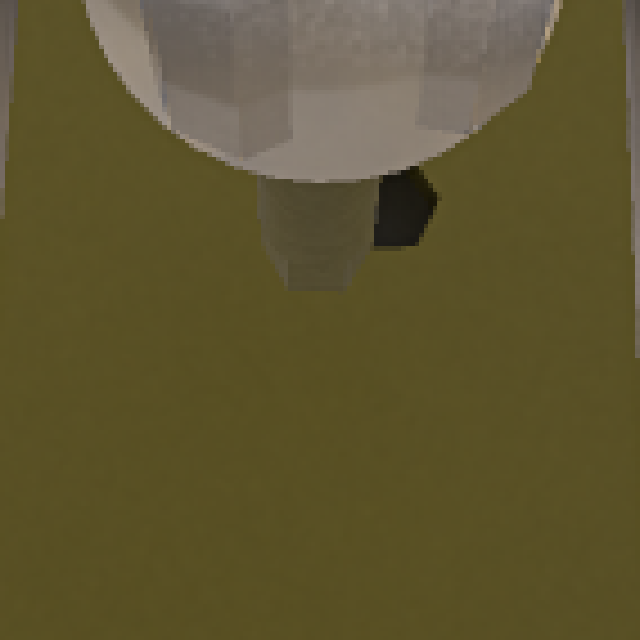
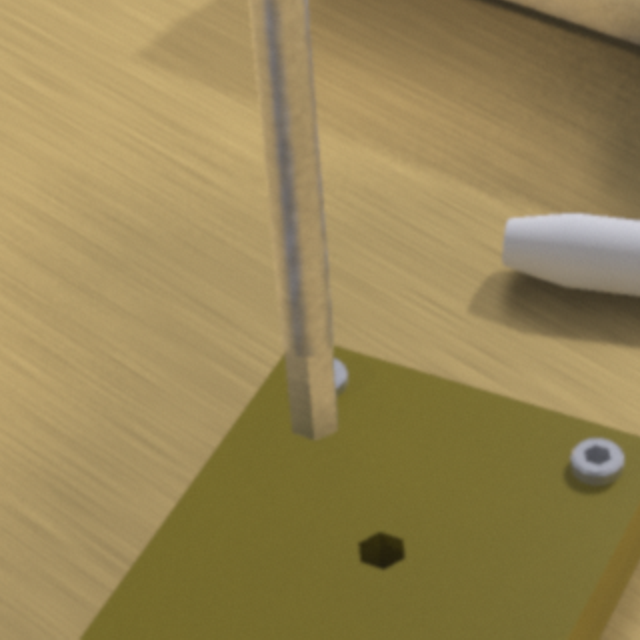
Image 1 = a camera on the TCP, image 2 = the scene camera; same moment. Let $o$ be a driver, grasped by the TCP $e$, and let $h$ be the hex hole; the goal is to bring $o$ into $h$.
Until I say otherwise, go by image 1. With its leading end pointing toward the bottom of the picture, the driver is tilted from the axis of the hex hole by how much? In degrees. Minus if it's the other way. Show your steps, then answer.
Leading end at [317, 244]
50 mm back along its center line: [321, 23]
If it were straight, that would be at [376, 60]
The difference has a component of 36.5 px toward the top of the picture
At about 32.22 px/mm, that's 36.5 / 32.22 = 1.1 mm
Its top leans asin(1.1 / 50) = 1° that way, so its leading end points toward the bottom of the picture
Answer: 1

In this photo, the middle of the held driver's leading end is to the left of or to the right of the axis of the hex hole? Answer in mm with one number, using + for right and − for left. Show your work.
Leading end at [317, 244], hex hole at [386, 202]
Gap along the axis ≈ 18.2 mm
Pushed straight in, it lands at [302, 289]
Its miss has a component of 84.2 px left
Scale that way ≈ 21.87 px/mm
Offset = 84.2 / 21.87 = 3.9 mm
Answer: -3.9

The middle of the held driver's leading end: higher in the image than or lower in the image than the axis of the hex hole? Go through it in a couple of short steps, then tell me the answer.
Leading end at [317, 244], hex hole at [386, 202]
Gap along the axis ≈ 18.2 mm
Pushed straight in, it lands at [302, 289]
Its miss has a component of 87.9 px toward the bottom of the picture
Scale that way ≈ 21.75 px/mm
Offset = 87.9 / 21.75 = 4.0 mm
Answer: Lower

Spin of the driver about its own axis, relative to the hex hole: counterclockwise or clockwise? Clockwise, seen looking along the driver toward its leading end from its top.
Clockwise

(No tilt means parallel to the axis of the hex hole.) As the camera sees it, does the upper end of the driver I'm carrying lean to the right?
No

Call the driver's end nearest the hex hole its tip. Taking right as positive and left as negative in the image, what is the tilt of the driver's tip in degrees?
2°

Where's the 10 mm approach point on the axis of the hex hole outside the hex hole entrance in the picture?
[398, 174]

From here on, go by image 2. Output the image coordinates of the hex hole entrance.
[381, 550]

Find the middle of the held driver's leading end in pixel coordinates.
[315, 425]

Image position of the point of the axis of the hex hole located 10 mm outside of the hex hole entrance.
[378, 475]

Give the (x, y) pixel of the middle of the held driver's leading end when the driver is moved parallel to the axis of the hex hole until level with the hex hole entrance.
[324, 565]

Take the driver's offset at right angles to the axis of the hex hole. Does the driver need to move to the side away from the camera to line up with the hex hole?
Yes

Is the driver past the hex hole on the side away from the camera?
No
